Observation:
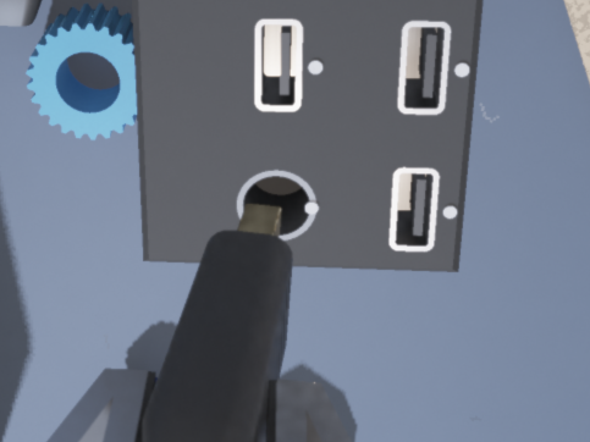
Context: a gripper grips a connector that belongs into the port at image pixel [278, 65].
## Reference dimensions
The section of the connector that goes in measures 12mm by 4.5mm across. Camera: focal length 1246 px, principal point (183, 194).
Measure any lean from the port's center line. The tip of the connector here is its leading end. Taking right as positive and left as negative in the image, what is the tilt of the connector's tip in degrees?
5°
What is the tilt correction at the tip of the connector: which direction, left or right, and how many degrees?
Left, 5°
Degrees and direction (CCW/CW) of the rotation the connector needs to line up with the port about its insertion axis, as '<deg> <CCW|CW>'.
3 CCW
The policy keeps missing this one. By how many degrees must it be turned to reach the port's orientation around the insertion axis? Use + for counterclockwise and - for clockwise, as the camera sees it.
3°
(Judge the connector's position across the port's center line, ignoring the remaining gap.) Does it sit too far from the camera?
Yes.
